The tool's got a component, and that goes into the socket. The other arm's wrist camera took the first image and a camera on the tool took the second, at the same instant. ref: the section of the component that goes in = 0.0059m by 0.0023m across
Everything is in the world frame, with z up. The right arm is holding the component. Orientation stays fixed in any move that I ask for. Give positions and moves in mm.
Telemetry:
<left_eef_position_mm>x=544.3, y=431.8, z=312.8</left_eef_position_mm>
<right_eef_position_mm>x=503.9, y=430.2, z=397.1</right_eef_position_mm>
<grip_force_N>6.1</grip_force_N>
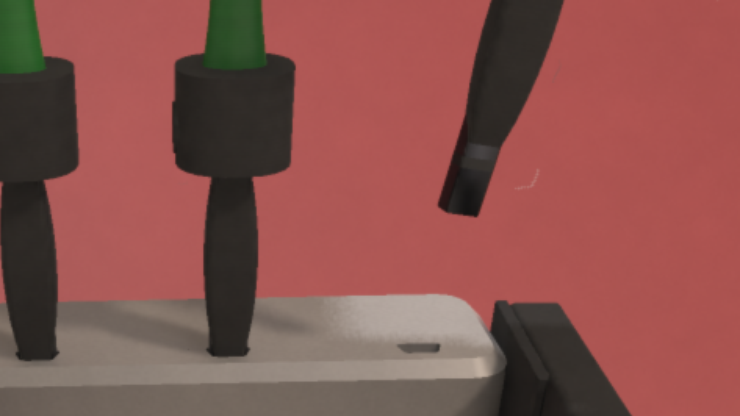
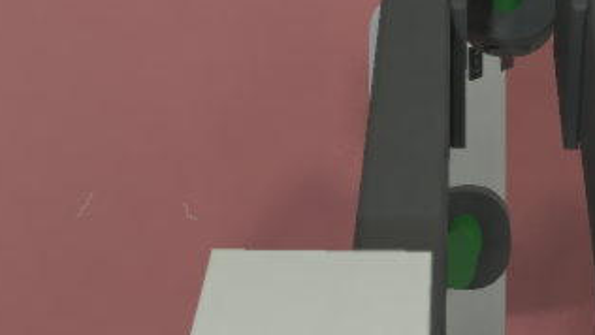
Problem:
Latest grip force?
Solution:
6.1 N

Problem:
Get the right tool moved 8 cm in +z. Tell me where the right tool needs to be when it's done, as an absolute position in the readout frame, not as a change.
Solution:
x=503.9, y=430.2, z=477.1
